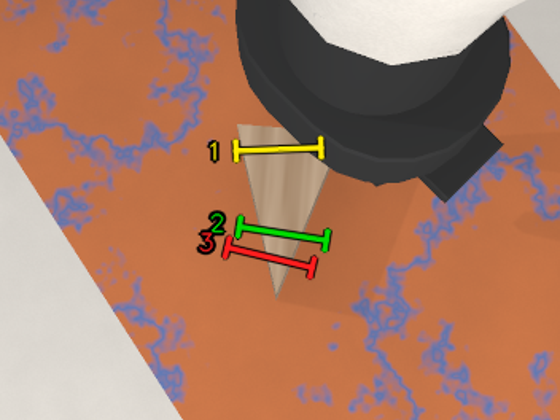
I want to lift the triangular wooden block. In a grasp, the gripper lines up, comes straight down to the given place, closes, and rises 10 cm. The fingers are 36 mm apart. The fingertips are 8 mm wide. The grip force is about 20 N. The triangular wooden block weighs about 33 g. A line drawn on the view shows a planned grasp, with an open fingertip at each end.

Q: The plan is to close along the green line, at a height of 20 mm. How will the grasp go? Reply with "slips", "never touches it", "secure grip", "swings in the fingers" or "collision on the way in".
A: secure grip
